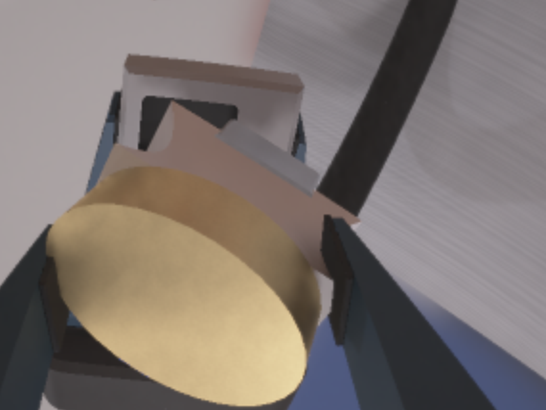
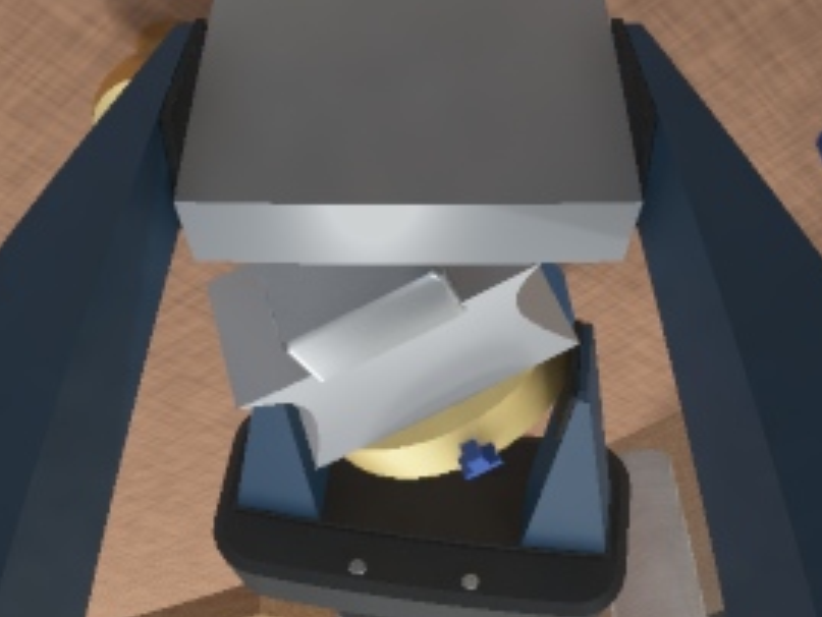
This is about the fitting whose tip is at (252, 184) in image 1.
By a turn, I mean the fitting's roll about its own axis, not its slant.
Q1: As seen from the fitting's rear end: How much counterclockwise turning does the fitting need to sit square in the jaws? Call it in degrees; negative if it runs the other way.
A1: 28
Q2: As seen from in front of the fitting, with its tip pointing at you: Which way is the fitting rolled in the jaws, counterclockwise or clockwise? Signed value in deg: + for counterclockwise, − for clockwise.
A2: 28
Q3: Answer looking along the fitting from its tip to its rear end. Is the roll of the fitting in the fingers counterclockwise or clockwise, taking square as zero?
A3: counterclockwise
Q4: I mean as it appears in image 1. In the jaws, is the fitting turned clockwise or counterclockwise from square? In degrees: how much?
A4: clockwise, 28°
